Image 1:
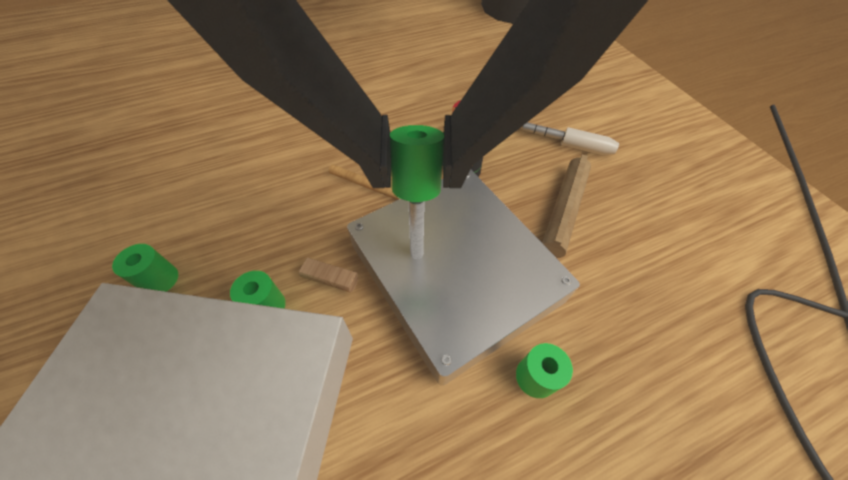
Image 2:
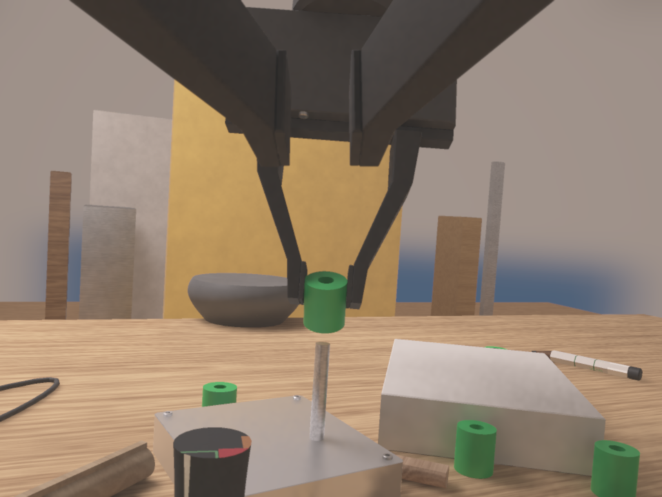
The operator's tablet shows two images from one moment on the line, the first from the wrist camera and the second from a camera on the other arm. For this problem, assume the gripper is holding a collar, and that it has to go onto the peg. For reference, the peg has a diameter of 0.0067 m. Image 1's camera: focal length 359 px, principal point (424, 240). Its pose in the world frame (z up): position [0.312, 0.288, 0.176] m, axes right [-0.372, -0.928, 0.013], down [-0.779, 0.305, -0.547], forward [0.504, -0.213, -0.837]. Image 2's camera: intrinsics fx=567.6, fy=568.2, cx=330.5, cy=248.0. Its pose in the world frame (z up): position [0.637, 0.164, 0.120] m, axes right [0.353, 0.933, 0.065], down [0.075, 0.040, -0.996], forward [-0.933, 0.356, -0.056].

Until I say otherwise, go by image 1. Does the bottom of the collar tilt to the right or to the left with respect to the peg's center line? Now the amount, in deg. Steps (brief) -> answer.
Bottom at (416, 189)
20 mm back along its center line: (417, 139)
If it were straight, that would be at (416, 150)
The difference has a component of 1.1 px to the right
At about 2.91 px/mm, that's 1.1 / 2.91 = 0.4 mm
Its rear end leans asin(0.4 / 20) = 1° that way, so its bottom points to the left
=> Left, 1 deg
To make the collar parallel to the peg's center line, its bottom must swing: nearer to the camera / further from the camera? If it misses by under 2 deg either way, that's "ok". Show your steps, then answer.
Bottom at (416, 189)
20 mm back along its center line: (417, 139)
If it were straight, that would be at (416, 150)
The difference has a component of 13.3 px further from the camera
At about 2.01 px/mm, that's 13.3 / 2.01 = 6.6 mm
Its rear end leans asin(6.6 / 20) = 19° that way, so its bottom points nearer to the camera
=> Further
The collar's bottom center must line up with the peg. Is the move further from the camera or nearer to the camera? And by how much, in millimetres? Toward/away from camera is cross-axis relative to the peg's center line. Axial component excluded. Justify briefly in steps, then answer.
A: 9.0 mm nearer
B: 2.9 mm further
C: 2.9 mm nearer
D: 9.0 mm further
Image 1: bottom at (416, 189), peg at (416, 198)
Image 2: bottom at (324, 323), peg at (322, 343)
Let g be the gap along the axis, d the offset away from image 1's camera, and s the offset to the right in image 1
s ≈ 0.0 mm
In image 1 it looks 3.3 mm out along the axis: 0.64 g + 0.77 d = 3.3
In image 2 it looks 9.1 mm out along the axis: 0.98 g - 0.22 d = 9.1
Solving: g = 8.6 mm, d = -2.9 mm
=> B
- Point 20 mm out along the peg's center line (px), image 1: (416, 162)
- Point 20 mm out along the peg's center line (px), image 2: (325, 299)
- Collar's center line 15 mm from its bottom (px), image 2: (325, 293)
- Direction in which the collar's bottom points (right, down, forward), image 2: [-0.04, 0.92, 0.38]
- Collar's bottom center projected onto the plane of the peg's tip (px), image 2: (322, 342)
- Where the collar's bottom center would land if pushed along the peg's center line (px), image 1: (416, 203)
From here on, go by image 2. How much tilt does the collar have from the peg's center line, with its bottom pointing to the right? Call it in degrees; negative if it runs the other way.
1
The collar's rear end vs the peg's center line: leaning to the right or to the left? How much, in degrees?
Left, 1 deg
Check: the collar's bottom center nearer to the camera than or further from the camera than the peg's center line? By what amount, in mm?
Further, 2.9 mm
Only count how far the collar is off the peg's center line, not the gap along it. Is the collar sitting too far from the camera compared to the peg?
Yes
